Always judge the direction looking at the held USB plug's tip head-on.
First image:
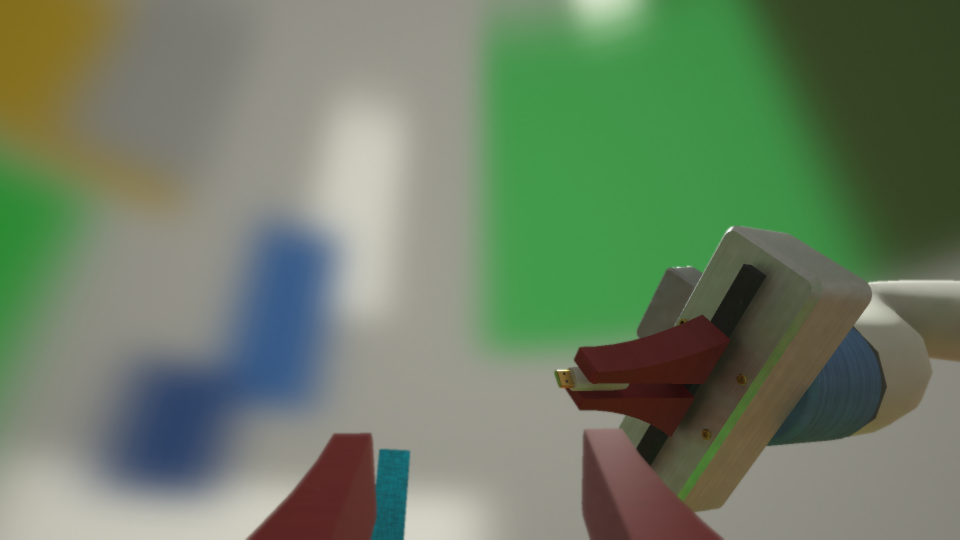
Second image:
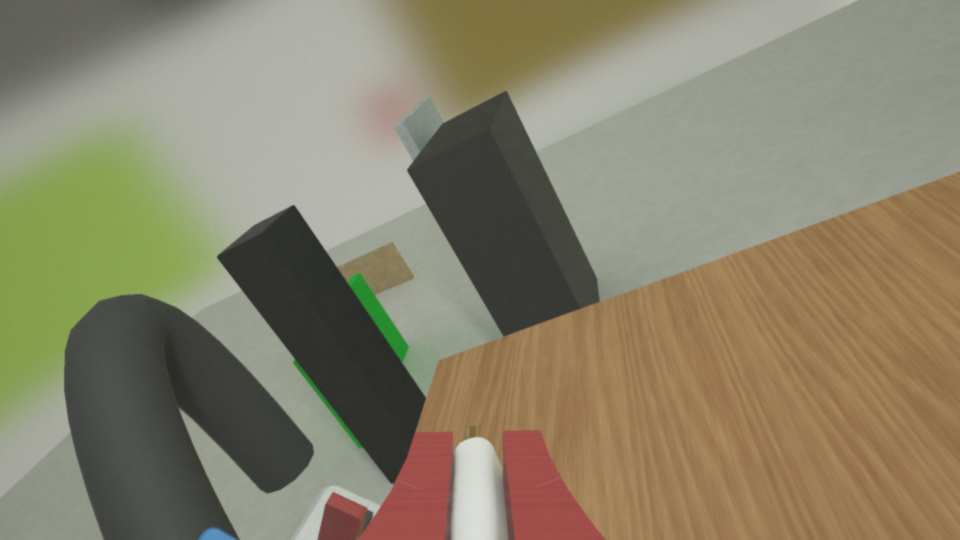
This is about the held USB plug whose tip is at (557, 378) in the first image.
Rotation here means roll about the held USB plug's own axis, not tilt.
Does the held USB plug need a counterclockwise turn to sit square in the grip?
Yes
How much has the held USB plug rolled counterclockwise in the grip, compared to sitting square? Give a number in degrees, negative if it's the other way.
-20
